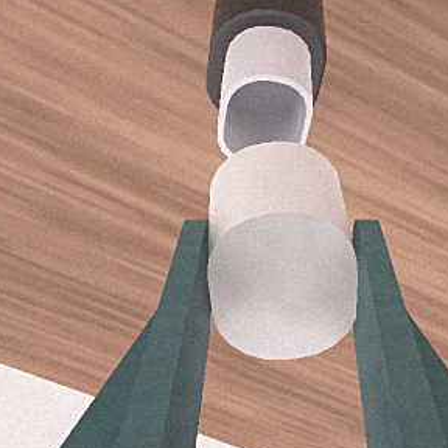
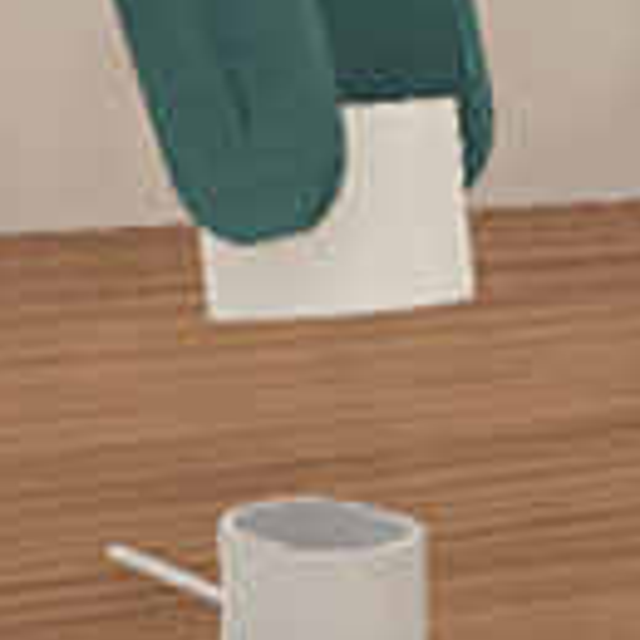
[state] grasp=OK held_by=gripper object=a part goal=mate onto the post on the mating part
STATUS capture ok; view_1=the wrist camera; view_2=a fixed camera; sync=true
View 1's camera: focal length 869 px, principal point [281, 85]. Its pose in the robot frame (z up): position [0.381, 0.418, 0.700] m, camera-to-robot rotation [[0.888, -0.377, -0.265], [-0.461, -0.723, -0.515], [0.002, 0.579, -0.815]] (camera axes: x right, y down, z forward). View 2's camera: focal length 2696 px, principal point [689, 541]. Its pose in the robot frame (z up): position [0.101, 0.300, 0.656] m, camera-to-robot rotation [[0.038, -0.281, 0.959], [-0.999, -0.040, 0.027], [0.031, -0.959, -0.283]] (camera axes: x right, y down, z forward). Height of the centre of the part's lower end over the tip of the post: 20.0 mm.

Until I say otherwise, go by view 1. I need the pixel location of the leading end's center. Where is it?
[277, 211]
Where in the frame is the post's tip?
[264, 123]
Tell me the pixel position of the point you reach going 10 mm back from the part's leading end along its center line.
[280, 252]
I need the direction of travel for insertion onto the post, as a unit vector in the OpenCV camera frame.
[0.00, -0.58, 0.82]
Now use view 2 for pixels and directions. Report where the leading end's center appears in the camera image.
[342, 309]
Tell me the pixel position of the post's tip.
[322, 525]
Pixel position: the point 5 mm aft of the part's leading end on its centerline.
[336, 253]
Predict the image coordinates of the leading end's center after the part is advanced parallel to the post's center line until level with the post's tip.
[343, 522]
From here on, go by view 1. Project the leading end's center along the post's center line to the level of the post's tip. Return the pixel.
[277, 127]
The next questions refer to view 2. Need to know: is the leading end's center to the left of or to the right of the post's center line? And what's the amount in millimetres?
right, 1.9 mm
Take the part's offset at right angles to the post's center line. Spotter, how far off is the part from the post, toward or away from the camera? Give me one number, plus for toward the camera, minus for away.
-1.2 mm
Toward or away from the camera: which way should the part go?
Toward the camera
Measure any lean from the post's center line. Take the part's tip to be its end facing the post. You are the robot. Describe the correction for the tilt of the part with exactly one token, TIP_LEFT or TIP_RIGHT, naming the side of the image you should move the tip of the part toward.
TIP_LEFT
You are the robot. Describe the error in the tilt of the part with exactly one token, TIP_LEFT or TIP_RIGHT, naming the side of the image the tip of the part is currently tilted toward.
TIP_RIGHT
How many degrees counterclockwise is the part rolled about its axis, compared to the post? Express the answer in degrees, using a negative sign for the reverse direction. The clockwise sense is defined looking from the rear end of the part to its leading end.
13.7
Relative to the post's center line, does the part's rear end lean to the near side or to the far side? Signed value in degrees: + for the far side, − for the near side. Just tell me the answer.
8.1
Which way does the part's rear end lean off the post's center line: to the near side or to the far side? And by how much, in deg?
far side, 8.1°
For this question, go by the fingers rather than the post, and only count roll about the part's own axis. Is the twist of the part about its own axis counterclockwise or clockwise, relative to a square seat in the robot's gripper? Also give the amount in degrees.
counterclockwise, 4.3°
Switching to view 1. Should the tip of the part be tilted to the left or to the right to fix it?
The tip should be tilted to the right.
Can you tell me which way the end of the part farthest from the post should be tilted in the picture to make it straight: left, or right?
Left
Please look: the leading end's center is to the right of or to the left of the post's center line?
right
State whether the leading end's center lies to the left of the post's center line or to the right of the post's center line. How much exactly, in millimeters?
right, 2.1 mm
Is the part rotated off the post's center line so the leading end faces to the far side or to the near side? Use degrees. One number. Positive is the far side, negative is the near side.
9.4
